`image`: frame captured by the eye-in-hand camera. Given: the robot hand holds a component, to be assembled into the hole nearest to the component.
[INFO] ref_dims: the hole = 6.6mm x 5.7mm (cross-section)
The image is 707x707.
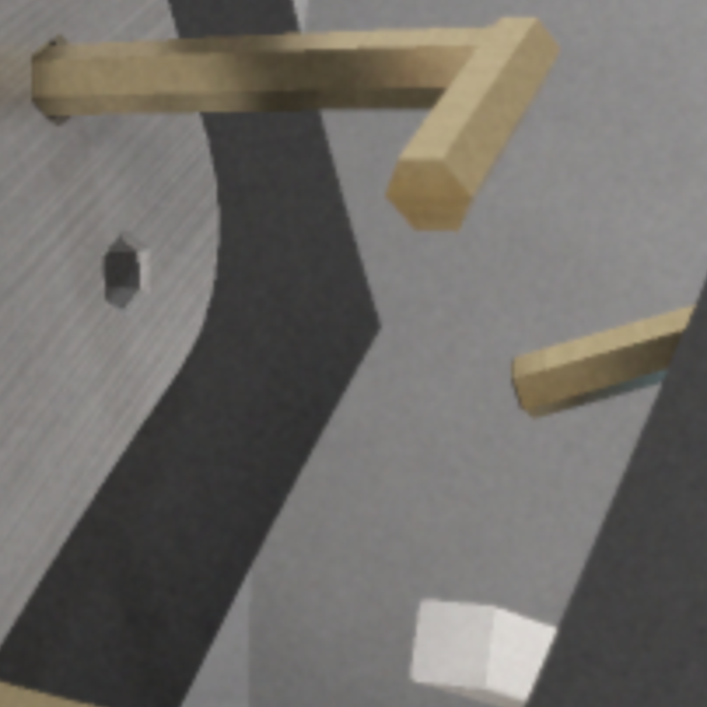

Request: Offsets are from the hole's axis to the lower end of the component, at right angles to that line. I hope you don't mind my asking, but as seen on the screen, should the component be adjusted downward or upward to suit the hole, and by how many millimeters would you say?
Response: Upward, 8.4 mm
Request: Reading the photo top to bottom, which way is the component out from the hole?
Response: Toward the bottom
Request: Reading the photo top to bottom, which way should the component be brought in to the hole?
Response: Toward the top
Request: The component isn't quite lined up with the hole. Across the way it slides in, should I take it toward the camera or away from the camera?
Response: toward
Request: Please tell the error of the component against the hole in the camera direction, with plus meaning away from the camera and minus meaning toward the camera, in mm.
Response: +12.3 mm
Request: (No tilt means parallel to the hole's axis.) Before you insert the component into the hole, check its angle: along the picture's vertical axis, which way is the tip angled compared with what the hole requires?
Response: Down
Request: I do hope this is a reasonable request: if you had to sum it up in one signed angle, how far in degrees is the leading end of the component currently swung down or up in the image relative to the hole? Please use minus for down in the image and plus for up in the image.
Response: -17°
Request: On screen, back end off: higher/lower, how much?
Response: Higher, 17°
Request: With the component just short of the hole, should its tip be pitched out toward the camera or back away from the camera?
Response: Back away from the camera
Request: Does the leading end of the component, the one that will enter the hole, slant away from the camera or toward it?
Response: toward
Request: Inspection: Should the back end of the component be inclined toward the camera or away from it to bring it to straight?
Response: The back end should be inclined 5° toward the camera.
